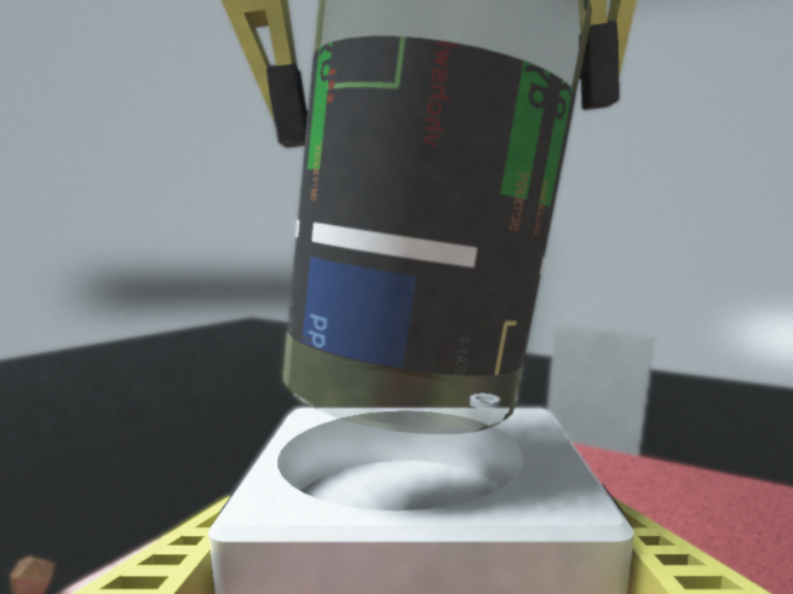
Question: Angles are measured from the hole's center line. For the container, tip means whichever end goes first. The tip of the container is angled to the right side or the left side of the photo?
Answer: It is angled to the left side.
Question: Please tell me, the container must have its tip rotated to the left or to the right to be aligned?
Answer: To the right.
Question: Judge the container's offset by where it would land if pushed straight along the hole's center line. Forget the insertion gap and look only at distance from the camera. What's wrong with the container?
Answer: Too close to the camera.
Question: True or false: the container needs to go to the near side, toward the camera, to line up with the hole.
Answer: False
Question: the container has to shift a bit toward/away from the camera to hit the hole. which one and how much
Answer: away, 8.6 mm
